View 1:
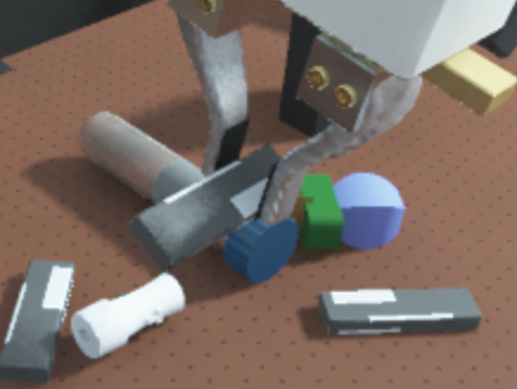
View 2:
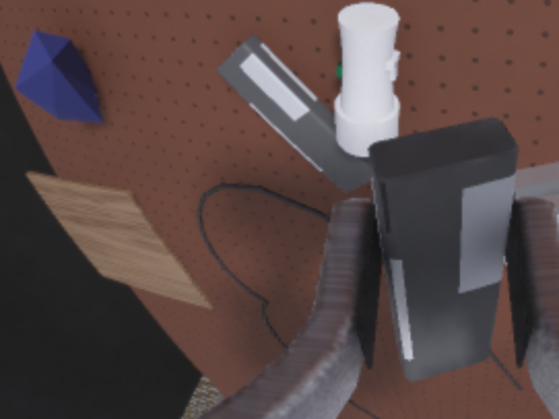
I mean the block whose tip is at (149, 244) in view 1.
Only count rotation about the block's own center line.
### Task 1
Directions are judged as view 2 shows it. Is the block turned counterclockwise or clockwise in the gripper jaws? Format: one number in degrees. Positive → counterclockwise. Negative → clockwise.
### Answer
18
